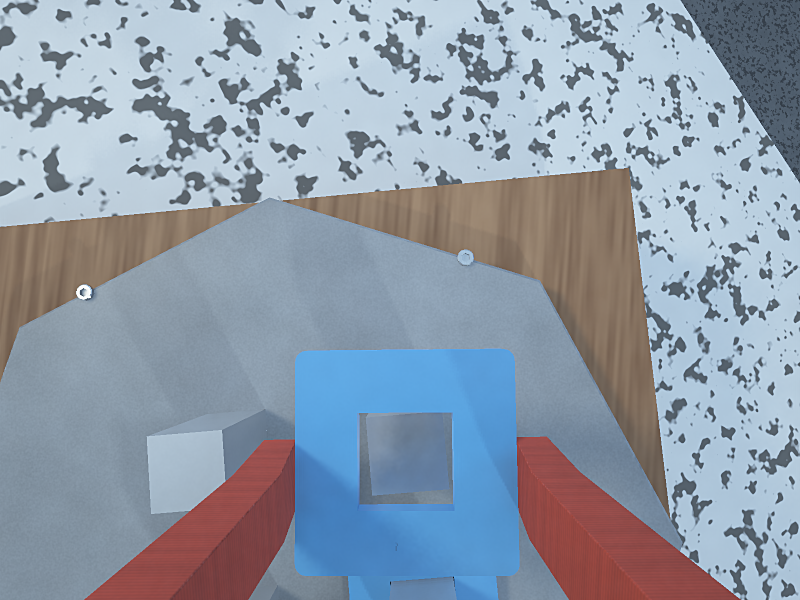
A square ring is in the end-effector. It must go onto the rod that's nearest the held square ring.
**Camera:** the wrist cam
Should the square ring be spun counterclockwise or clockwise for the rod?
Counterclockwise
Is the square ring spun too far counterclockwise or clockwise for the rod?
Clockwise
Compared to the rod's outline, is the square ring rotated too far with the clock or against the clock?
with
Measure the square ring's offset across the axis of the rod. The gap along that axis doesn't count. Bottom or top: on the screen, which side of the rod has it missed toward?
top
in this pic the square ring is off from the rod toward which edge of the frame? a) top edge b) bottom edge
a
